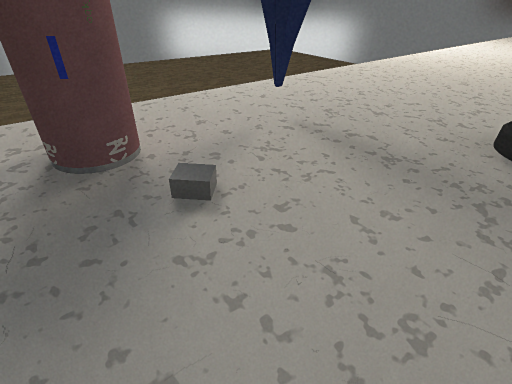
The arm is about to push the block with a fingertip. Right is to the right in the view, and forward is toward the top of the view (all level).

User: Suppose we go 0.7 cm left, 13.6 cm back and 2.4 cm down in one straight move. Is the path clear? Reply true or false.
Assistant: true
